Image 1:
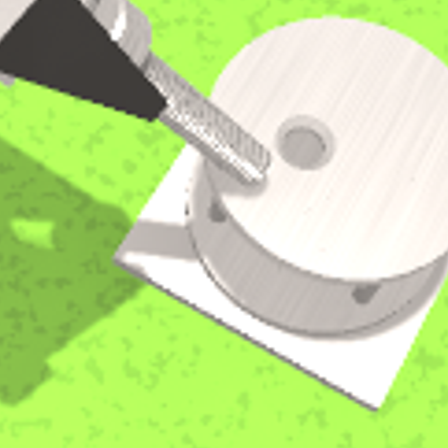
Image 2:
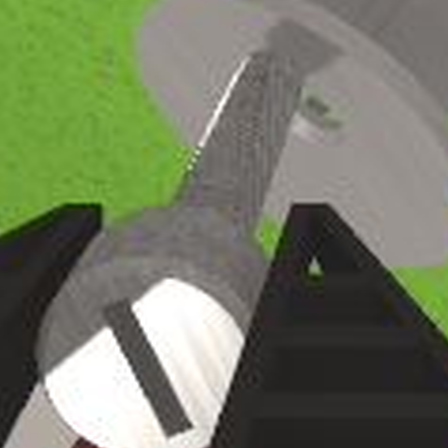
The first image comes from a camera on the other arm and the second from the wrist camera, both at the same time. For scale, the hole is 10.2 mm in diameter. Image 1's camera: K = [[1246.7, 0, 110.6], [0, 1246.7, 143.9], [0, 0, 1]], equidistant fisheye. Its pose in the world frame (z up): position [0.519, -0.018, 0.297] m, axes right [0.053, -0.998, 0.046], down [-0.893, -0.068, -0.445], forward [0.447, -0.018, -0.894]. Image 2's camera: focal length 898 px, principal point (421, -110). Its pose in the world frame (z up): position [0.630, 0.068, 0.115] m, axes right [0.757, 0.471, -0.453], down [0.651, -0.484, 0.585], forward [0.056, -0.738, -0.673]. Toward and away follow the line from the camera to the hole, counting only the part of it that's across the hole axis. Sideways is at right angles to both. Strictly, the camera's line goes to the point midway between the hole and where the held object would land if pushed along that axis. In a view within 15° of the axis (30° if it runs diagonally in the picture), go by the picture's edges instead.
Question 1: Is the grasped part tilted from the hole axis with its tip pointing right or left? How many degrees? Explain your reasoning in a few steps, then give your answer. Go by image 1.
Tip at (254, 168)
30 mm back along its center line: (178, 105)
If it were straight, that would be at (277, 103)
The difference has a component of 92.5 px left
At about 4.94 px/mm, that's 92.5 / 4.94 = 18.7 mm
Its rear end leans asin(18.7 / 30) = 39° that way, so its tip points right
So: right, 39 deg
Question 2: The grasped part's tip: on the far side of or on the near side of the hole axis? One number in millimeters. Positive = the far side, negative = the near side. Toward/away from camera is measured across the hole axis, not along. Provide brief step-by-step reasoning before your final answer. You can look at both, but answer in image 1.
Image 1: tip at (254, 168), hole at (305, 142)
Image 2: tip at (271, 77), hole at (308, 118)
Let g be the gap along the axis, d the offset away from image 1's camera, and s the offset to the right in image 1
s ≈ -8.6 mm
In image 1 it looks -9.5 mm out along the axis: 0.48 g + 0.88 d + 0.03 s = -9.5
In image 2 it looks -1.6 mm out along the axis: 0.89 g + 0.2 d + 0.4 s = -1.6
Solving: g = 5.0 mm, d = -13.3 mm
So: -13.3
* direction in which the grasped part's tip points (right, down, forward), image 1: [0.60, 0.44, 0.67]
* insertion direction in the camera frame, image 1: [-0.05, 0.45, 0.89]
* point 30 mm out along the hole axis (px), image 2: (195, 278)
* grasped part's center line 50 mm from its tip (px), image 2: (185, 279)
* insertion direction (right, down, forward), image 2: [0.45, -0.58, 0.67]
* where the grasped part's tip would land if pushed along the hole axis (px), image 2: (290, 53)
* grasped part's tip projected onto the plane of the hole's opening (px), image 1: (251, 177)
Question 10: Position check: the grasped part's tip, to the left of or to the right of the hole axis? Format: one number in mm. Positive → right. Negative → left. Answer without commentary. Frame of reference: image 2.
-8.5
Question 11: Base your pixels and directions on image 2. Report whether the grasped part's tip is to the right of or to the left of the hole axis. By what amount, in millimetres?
left, 8.5 mm
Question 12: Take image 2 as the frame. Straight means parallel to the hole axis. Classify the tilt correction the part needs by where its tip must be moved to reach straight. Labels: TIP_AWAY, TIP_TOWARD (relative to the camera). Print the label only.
TIP_TOWARD
